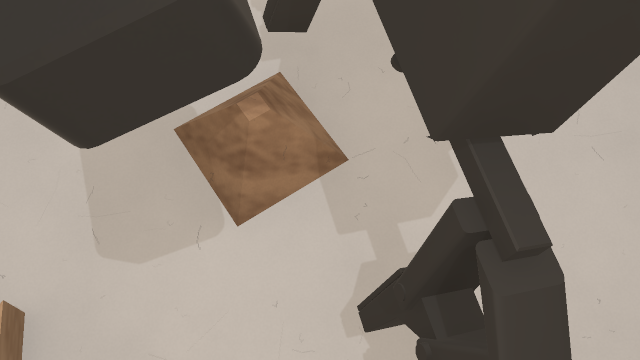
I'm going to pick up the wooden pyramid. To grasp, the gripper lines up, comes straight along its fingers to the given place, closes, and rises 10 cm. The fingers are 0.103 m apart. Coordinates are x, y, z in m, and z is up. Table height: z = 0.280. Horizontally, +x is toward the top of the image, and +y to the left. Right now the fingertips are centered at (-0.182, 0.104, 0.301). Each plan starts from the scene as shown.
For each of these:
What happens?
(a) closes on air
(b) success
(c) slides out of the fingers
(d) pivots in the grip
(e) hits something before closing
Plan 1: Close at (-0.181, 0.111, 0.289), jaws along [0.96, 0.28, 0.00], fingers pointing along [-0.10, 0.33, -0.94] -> c
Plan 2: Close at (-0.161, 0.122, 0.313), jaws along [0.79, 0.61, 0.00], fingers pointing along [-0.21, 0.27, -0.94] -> a
